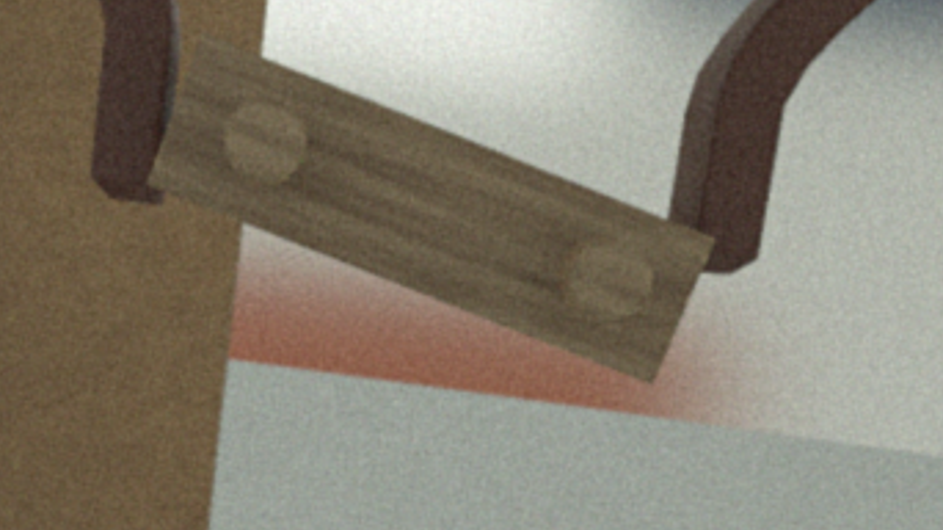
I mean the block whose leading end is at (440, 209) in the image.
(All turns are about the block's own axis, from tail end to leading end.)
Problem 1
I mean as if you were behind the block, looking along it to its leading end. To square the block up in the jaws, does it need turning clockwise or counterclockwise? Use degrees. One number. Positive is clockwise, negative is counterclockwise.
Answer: +14
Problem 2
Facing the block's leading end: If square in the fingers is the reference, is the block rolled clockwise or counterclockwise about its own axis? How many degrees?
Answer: 14° clockwise
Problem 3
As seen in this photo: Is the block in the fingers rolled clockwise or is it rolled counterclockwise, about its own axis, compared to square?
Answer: Clockwise
